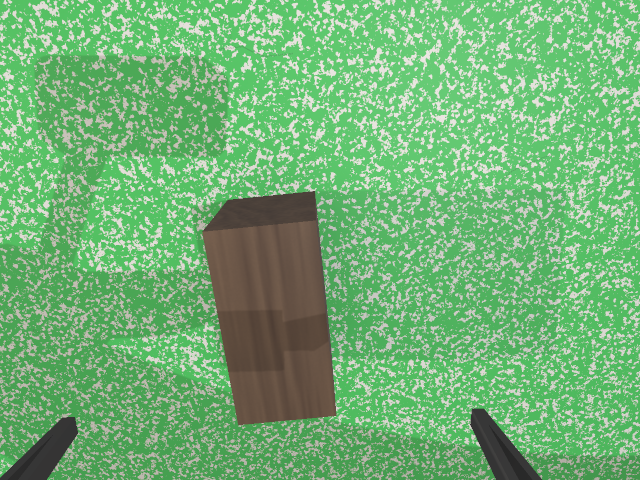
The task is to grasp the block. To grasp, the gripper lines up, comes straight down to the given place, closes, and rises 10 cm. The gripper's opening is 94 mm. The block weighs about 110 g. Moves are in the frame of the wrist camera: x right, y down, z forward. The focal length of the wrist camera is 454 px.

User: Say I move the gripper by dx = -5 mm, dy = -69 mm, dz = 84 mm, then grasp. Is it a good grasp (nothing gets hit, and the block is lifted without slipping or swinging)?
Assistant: No

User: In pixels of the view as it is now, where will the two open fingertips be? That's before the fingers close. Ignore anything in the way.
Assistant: (170, 181) and (392, 178)

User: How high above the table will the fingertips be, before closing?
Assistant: 19 mm

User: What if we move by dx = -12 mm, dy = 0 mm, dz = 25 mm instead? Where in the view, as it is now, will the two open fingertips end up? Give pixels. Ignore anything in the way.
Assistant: (80, 390) and (401, 384)

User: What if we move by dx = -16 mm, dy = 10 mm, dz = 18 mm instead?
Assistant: (55, 433) and (393, 426)
